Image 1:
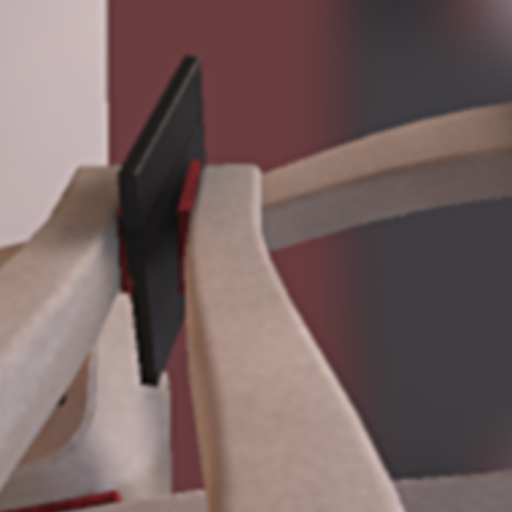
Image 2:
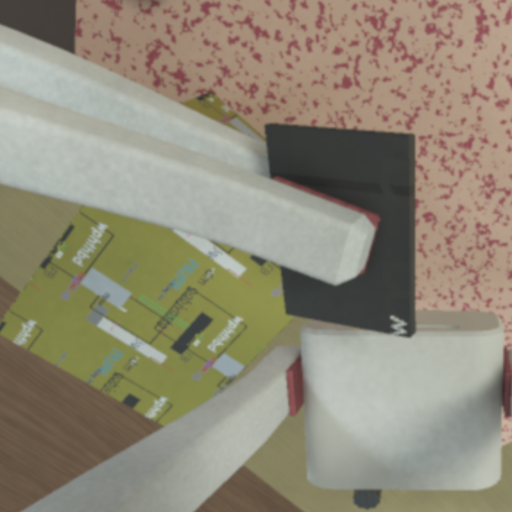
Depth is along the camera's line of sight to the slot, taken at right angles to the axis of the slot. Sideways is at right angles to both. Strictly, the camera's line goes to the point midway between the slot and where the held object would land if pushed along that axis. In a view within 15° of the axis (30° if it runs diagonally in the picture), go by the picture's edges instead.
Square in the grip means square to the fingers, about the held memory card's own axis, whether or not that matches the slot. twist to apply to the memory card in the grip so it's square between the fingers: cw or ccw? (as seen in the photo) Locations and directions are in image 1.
ccw
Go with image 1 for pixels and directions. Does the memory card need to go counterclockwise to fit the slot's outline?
Yes
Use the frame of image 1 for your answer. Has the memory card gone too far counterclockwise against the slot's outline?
No
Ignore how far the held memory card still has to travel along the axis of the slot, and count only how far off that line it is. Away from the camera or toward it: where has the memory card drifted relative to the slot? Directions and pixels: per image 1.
Toward it
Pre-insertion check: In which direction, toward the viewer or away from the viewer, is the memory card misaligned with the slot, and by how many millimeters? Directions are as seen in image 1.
Toward the viewer, 12.2 mm
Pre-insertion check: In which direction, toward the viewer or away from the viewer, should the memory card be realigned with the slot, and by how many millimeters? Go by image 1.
Away from the viewer, 12.2 mm
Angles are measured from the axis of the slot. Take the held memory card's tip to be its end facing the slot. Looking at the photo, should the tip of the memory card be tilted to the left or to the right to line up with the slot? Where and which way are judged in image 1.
To the right.
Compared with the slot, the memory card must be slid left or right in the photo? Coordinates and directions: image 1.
Left
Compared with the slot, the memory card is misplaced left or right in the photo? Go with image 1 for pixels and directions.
Right
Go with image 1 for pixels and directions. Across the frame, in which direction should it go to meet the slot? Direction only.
left
